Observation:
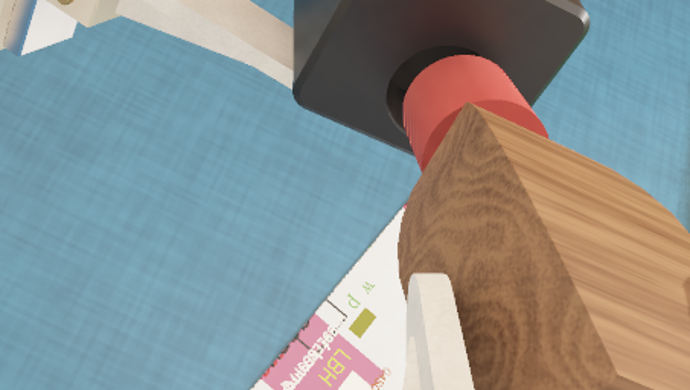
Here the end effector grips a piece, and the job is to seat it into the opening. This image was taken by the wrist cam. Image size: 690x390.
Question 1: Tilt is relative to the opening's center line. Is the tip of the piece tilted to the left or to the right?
The tip is tilted to the left.
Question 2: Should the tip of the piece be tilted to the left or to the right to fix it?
The tip should be tilted to the right.
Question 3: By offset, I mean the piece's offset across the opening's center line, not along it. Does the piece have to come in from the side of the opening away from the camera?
No
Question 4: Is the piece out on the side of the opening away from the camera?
No
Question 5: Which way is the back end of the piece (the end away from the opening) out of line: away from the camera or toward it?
Toward it
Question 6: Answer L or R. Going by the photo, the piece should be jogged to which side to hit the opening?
L
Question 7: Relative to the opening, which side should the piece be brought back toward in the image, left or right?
Left
